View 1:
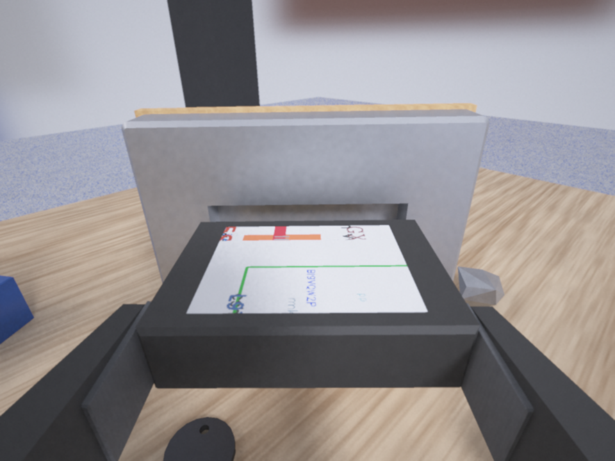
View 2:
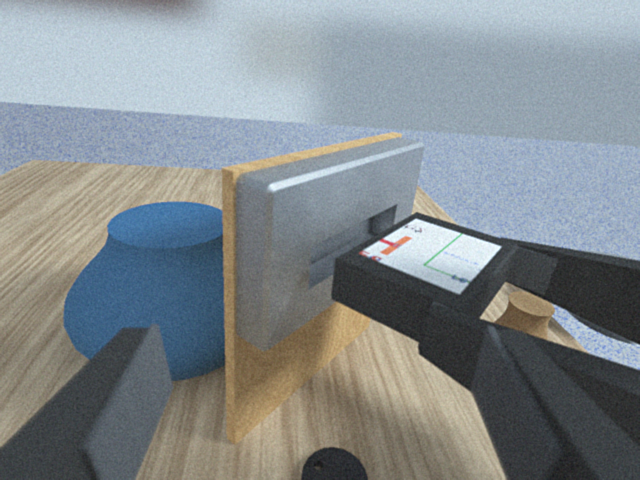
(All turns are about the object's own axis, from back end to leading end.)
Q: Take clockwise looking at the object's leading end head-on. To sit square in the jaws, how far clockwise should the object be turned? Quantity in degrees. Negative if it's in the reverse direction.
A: -1.1

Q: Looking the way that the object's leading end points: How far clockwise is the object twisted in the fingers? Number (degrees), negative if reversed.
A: -1.1

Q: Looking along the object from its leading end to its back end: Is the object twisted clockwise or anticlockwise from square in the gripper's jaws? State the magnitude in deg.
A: Clockwise, 1.1°

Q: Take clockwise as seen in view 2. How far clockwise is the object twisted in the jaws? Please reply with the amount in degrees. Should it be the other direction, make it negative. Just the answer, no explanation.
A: -1.1
